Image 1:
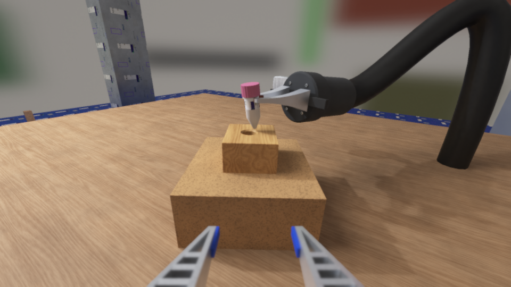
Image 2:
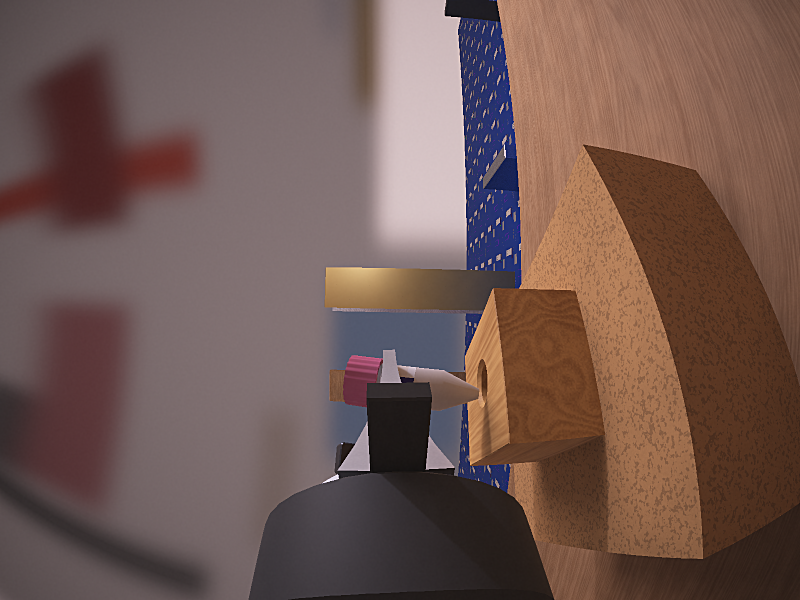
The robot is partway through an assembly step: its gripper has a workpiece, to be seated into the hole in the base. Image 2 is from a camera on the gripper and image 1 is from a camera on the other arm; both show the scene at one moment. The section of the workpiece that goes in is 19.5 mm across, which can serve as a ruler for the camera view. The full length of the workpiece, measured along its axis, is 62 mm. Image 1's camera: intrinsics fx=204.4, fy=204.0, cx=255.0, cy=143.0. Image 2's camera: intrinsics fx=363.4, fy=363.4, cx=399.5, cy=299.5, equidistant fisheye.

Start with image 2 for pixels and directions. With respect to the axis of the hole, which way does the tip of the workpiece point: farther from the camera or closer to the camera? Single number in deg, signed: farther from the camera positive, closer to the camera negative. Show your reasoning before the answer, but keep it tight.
If it were straight, the workpiece would be seen about 78° from end-on
It's seen about 84° from end-on
Its back end leans 84 - 78 = 6° farther from the camera, so its tip points closer to the camera
Answer: -6
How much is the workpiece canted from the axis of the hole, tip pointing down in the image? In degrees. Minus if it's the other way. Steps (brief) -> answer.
Tip at (478, 394)
50 mm back along its center line: (374, 383)
If it were straight, that would be at (371, 393)
The difference has a component of 10.3 px up in the image
At about 2.1 px/mm, that's 10.3 / 2.1 = 4.9 mm
Its back end leans asin(4.9 / 50) = 6° that way, so its tip points down in the image
Answer: 6
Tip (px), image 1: (254, 128)
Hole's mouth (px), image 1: (249, 132)
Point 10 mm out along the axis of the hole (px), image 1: (249, 125)
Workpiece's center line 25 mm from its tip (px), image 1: (252, 111)
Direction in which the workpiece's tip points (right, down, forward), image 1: [0.10, 0.89, 0.45]
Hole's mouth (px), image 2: (481, 383)
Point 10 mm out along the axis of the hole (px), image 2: (462, 383)
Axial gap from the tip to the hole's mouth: 3.6 mm
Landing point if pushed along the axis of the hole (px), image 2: (486, 393)
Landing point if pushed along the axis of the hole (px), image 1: (254, 130)
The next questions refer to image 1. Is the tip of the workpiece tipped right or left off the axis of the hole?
Right
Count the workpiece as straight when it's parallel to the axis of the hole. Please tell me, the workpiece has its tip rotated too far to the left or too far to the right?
Too far to the right.
